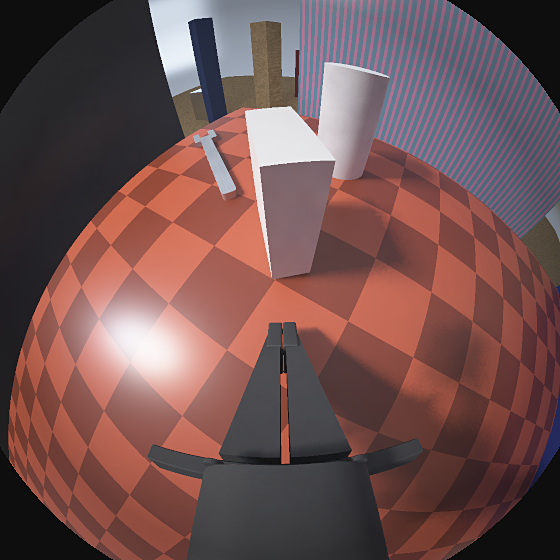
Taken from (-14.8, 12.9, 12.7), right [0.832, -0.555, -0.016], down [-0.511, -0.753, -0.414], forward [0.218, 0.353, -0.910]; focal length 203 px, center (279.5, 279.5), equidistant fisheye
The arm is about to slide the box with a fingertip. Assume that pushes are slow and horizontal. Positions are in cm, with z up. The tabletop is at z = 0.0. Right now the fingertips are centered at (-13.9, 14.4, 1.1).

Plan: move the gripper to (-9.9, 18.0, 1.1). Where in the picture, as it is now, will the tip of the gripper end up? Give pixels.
(301, 256)

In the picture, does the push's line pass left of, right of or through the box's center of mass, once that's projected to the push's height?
Right of it

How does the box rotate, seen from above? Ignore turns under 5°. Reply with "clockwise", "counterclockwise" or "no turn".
counterclockwise
